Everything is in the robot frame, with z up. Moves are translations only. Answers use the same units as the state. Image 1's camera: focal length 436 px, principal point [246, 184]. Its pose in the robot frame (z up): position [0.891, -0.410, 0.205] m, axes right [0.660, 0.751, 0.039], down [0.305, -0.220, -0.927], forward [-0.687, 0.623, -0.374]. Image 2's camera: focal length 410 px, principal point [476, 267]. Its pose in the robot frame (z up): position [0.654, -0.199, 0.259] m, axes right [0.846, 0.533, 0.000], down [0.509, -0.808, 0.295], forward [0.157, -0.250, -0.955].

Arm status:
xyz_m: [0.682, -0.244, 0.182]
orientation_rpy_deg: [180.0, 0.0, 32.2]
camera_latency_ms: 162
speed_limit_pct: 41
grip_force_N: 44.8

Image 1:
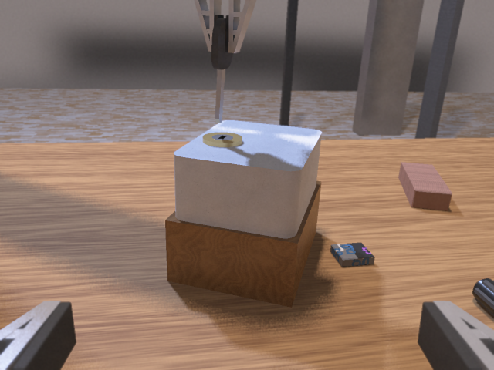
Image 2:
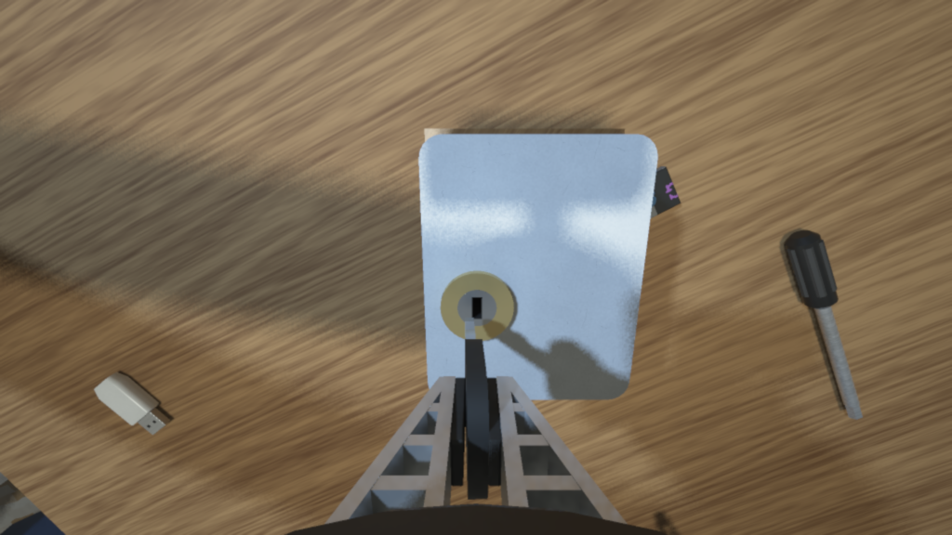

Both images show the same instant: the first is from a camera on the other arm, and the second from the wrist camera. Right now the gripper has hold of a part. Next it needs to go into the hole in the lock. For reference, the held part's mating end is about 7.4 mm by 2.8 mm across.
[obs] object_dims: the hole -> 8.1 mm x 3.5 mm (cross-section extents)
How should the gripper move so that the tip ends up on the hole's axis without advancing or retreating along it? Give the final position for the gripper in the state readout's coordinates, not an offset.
[0.684, -0.242, 0.182]

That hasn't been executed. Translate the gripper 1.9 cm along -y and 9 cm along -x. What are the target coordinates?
[0.592, -0.263, 0.182]
